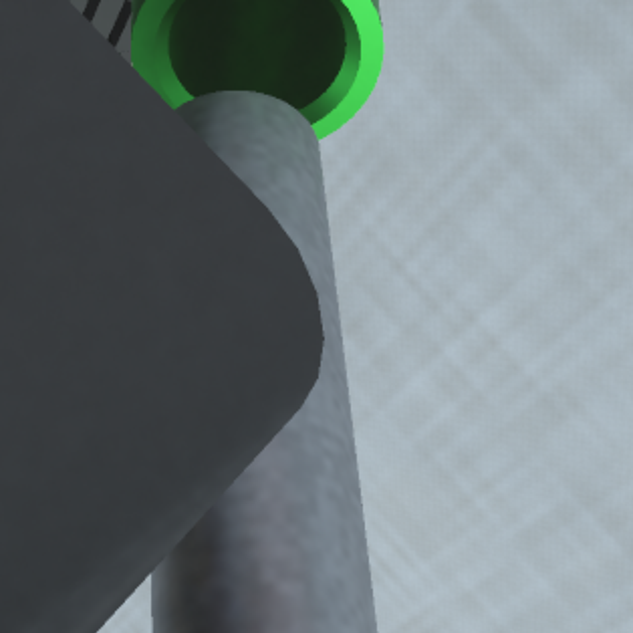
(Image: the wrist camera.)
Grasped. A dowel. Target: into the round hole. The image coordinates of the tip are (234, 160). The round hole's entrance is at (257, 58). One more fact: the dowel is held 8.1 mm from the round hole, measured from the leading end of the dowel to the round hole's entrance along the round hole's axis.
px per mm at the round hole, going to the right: 12.2

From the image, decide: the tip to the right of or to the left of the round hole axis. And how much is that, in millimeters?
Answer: left, 2.3 mm

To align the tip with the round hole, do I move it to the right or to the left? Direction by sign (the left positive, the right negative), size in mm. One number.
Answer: -2.3

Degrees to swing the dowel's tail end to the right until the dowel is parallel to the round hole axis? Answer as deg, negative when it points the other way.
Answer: -1
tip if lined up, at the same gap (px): (261, 127)

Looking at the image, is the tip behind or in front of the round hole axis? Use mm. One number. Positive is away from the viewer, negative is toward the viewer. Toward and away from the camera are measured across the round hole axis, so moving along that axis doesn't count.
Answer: 3.3
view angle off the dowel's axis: 43 degrees
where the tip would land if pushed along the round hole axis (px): (231, 92)
